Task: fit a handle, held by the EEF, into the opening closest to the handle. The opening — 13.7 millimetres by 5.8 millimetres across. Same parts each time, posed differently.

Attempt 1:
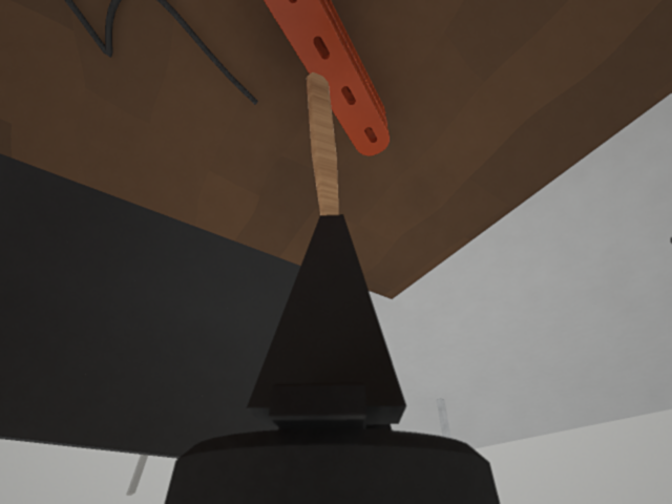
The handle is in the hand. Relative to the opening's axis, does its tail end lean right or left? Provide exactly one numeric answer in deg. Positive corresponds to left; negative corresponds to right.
-9

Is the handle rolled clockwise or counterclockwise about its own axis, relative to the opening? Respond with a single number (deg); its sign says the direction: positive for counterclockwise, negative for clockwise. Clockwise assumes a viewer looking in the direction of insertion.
31

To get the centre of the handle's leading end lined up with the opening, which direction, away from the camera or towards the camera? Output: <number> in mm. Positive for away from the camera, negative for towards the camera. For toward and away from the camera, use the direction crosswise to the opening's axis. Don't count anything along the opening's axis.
-1.6

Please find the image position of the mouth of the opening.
(321, 48)

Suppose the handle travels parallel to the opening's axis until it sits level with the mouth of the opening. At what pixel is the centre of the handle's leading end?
(321, 50)

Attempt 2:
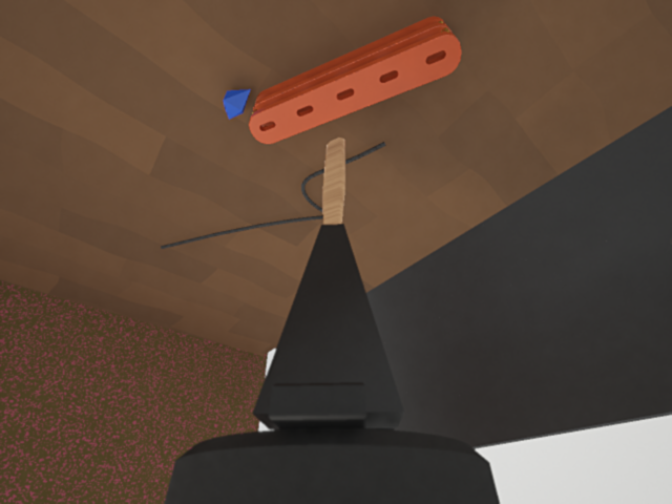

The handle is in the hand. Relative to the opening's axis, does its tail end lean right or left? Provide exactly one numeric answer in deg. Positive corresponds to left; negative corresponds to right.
2

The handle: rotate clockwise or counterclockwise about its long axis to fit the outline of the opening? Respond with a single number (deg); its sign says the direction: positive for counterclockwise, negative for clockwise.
-3

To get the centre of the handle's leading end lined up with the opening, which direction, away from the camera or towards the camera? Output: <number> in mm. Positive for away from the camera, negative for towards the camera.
-3.0

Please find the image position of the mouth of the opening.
(345, 94)

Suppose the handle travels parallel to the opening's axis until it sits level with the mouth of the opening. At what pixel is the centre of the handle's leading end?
(334, 99)

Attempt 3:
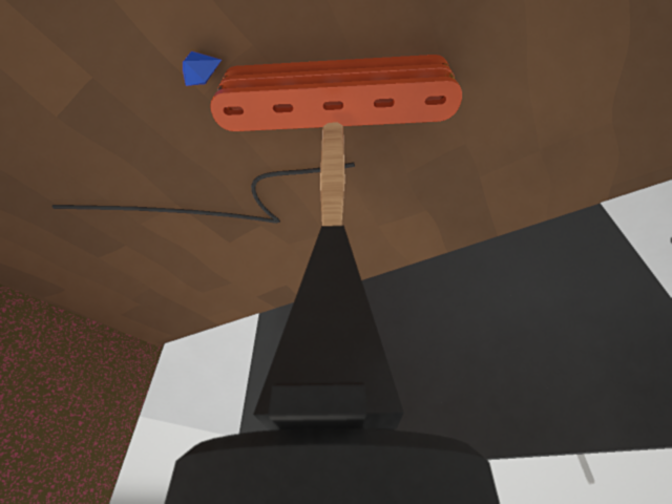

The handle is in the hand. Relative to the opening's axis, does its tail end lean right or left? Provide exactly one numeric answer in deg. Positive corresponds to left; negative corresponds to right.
0

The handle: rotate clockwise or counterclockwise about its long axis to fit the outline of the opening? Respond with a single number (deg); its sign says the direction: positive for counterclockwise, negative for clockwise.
0

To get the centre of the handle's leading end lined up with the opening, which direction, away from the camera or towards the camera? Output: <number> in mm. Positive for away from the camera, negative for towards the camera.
0.0

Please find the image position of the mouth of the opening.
(333, 105)

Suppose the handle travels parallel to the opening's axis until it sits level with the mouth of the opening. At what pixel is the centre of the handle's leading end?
(333, 105)
